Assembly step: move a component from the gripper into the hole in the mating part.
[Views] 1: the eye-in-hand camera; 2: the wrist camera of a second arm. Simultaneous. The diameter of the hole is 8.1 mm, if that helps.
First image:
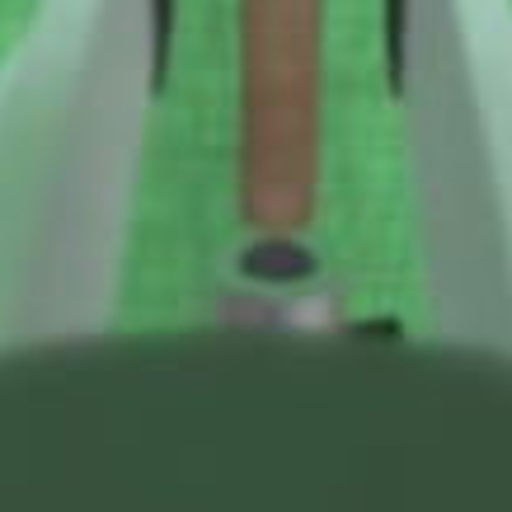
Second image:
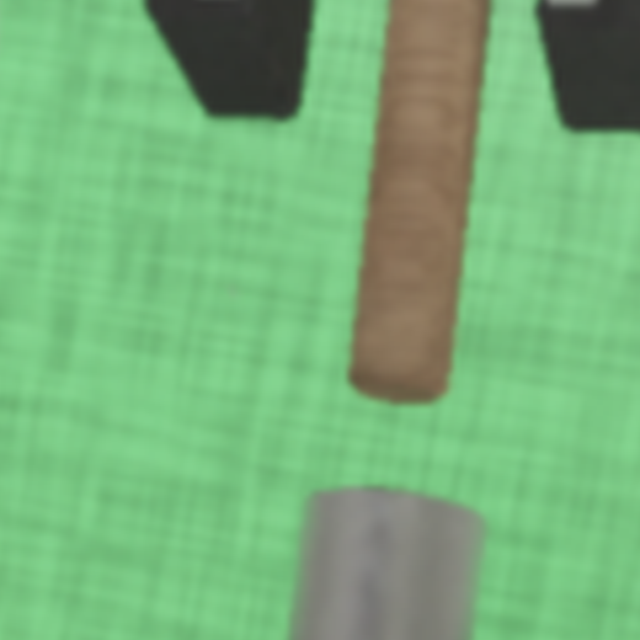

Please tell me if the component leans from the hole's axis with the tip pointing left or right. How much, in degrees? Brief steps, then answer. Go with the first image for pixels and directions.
Tip at x=277, y=218
20 mm back along its center line: x=280, y=35
If it were straight, that would be at x=283, y=33
The difference has a component of 2.2 px left
At about 10.76 px/mm, that's 2.2 / 10.76 = 0.2 mm
Its rear end leans asin(0.2 / 20) = 1° that way, so its tip points right
Final answer: Right, 1 degree
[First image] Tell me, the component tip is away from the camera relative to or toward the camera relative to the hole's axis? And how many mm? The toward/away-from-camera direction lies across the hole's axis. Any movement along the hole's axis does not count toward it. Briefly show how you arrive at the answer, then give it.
The first image: tip at x=277, y=218, hole at x=277, y=259
The second image: tip at x=397, y=394, hole at x=396, y=507
Let g be the gap along the axis, d the offset away from the first image's camera, and s the offset to the right in the first image
s ≈ -0.1 mm
In the first image it looks 4.1 mm out along the axis: 0.85 g + 0.53 d = 4.1
In the second image it looks 8.1 mm out along the axis: 0.98 g - 0.2 d + 0.05 s = 8.1
Solving: g = 7.4 mm, d = -4.2 mm
Final answer: Toward, 4.2 mm
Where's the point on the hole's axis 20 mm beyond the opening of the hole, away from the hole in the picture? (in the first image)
x=282, y=84
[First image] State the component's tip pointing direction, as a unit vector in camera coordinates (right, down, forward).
[-0.02, 0.88, 0.48]
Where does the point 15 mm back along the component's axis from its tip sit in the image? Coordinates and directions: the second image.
x=419, y=189
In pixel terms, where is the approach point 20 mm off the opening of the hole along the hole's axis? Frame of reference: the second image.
x=429, y=244
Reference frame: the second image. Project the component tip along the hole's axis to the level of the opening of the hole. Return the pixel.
x=384, y=494
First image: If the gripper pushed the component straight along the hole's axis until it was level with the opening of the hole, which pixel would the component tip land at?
x=276, y=281
